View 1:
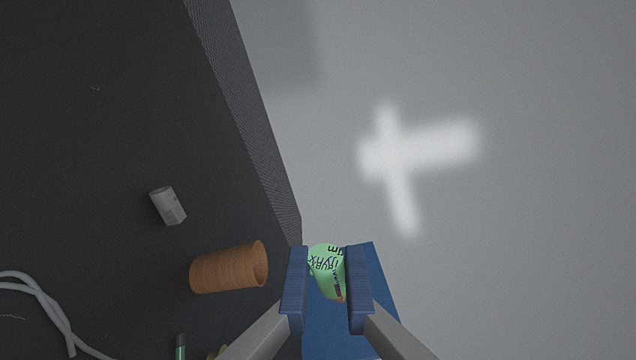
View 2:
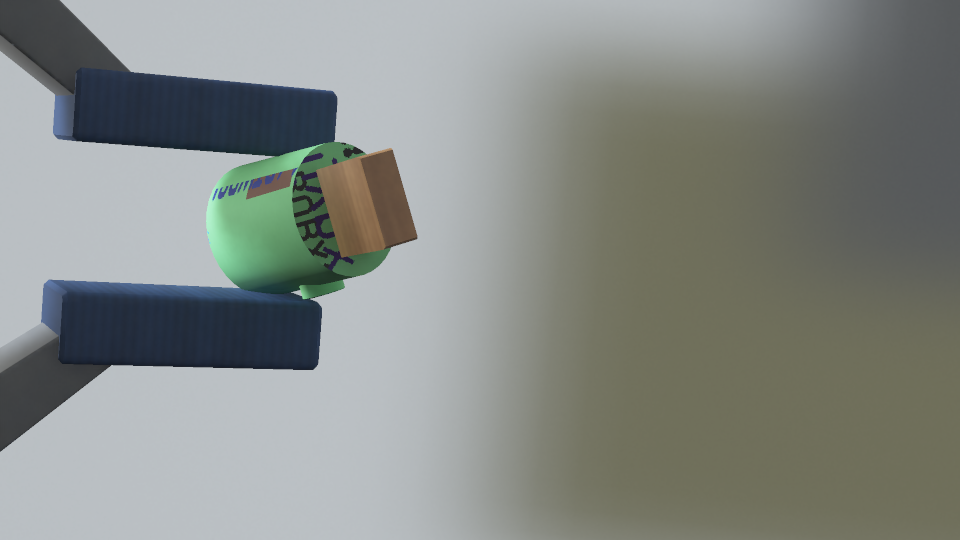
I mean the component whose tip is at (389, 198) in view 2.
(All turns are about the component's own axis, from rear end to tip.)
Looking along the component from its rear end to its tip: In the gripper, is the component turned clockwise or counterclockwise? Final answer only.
clockwise
